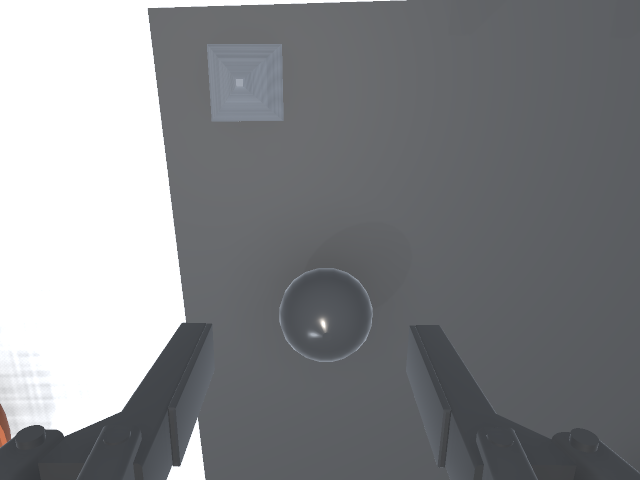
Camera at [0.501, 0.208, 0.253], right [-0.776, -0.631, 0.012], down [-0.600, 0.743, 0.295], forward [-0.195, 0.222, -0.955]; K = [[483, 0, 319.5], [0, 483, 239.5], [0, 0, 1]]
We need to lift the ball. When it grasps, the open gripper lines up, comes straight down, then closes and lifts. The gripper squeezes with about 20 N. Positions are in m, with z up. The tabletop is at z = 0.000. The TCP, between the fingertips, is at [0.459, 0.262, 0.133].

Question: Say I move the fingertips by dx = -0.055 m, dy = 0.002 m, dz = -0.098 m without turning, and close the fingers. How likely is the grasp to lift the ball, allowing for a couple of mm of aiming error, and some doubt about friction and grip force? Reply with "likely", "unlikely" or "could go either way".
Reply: unlikely

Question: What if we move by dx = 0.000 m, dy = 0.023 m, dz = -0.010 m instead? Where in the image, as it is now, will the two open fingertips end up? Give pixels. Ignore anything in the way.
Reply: [176, 381] and [351, 382]

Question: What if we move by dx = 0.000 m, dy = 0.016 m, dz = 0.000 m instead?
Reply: [180, 385] and [369, 387]

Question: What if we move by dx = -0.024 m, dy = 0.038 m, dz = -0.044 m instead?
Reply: [229, 389] and [367, 390]

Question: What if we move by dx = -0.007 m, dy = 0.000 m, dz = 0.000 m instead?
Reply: [233, 359] and [424, 361]
